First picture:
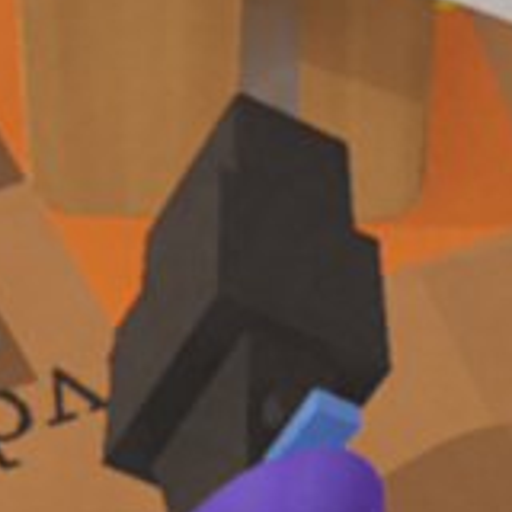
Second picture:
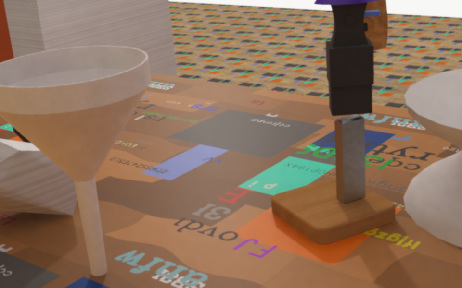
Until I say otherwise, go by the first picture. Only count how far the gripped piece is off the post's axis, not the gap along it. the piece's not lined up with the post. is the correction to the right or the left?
to the right
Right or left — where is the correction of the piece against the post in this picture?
Right
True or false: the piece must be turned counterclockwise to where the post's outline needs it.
True
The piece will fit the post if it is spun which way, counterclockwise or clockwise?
counterclockwise
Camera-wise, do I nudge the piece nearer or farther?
farther
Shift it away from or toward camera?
Away
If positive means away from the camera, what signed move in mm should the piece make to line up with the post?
+2 mm
